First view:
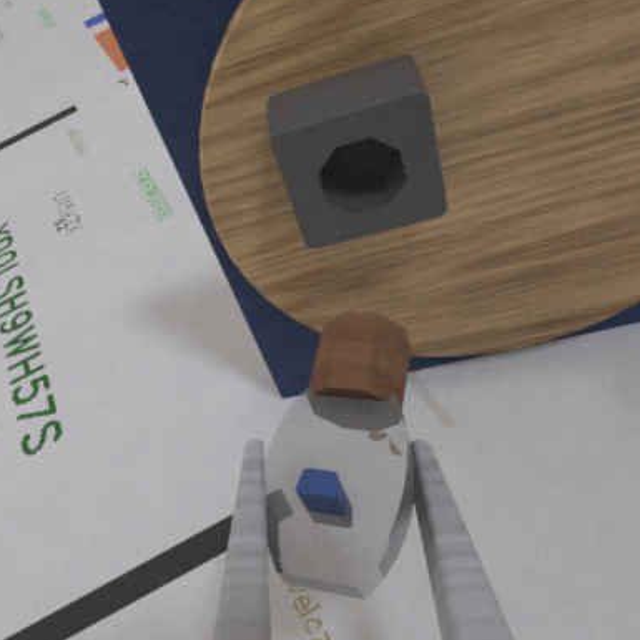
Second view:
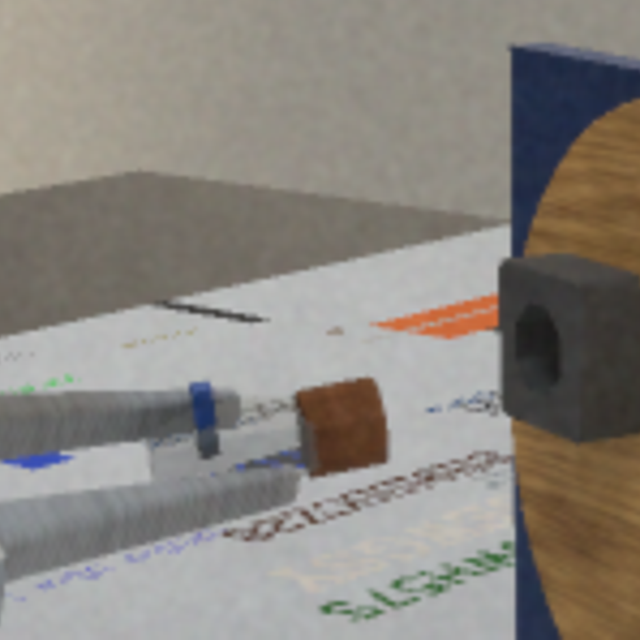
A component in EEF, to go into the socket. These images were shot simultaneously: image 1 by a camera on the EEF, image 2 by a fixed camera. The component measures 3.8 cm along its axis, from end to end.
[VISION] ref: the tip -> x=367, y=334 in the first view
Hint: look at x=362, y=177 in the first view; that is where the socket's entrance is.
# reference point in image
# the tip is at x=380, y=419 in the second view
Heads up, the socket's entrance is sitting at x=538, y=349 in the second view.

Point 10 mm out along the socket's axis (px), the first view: x=370, y=212
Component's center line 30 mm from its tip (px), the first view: x=332, y=524
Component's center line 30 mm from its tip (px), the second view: x=200, y=454
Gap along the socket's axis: 27.5 mm
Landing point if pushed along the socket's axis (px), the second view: x=524, y=399
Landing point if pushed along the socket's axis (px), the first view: x=346, y=225

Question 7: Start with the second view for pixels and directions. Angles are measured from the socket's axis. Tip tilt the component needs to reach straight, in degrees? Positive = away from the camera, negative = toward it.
+20°

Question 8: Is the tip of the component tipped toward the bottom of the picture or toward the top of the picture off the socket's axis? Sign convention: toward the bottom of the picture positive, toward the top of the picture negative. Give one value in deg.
-3

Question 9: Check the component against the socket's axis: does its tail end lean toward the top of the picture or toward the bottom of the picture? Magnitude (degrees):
Down, 3 degrees

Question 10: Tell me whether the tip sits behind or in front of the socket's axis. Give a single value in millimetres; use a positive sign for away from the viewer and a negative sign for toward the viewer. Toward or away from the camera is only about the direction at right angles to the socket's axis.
6.8

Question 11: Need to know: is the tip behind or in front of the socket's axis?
Behind
